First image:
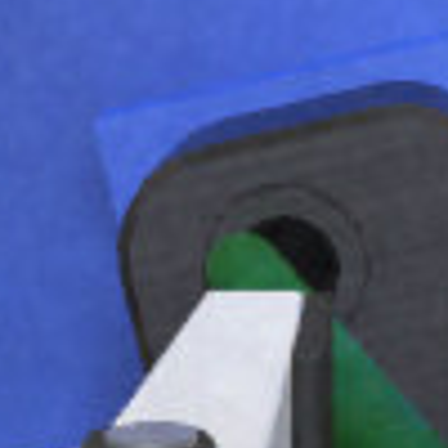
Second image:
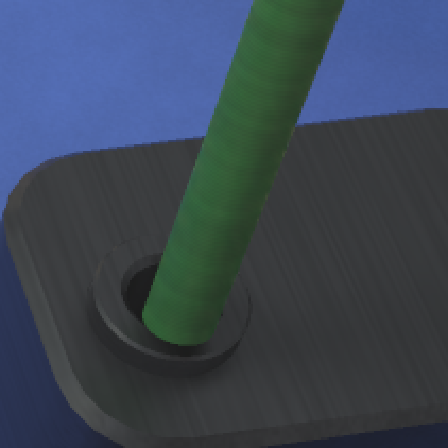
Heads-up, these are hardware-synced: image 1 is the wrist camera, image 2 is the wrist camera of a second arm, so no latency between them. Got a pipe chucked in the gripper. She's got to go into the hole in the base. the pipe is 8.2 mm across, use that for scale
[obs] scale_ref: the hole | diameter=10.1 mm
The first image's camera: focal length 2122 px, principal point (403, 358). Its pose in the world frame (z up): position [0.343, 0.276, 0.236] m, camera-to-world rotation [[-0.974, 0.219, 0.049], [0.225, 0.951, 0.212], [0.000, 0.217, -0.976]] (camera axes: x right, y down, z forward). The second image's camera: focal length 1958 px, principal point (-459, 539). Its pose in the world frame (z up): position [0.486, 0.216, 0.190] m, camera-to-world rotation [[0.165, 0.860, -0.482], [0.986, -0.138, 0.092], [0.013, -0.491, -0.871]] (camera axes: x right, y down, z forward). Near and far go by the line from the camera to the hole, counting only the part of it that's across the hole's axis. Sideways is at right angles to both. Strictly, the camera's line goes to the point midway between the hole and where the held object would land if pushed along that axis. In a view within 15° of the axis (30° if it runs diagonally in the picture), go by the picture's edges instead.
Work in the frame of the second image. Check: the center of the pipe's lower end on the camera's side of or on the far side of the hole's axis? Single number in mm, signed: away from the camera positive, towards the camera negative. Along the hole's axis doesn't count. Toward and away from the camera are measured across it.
-4.1
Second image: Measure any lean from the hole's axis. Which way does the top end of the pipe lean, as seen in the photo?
Left
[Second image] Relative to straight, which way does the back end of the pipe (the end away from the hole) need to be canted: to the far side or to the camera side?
Camera side
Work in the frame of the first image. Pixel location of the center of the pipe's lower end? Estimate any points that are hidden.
(243, 270)
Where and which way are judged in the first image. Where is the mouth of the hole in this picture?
(285, 270)
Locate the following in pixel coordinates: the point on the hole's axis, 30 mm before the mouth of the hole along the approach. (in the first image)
(268, 325)
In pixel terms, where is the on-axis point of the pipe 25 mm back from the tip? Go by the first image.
(279, 318)
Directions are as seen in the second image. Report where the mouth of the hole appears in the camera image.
(173, 294)
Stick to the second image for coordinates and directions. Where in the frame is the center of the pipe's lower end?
(178, 320)
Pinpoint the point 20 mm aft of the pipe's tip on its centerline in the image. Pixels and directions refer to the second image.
(231, 180)
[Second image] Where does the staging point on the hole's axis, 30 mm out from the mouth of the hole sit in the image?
(259, 117)
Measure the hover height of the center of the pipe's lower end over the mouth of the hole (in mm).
1.0
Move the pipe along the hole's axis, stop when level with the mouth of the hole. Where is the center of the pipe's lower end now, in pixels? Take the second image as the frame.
(176, 326)
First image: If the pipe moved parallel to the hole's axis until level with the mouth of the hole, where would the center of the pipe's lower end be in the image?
(244, 269)
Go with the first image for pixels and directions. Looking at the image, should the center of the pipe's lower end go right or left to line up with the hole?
right
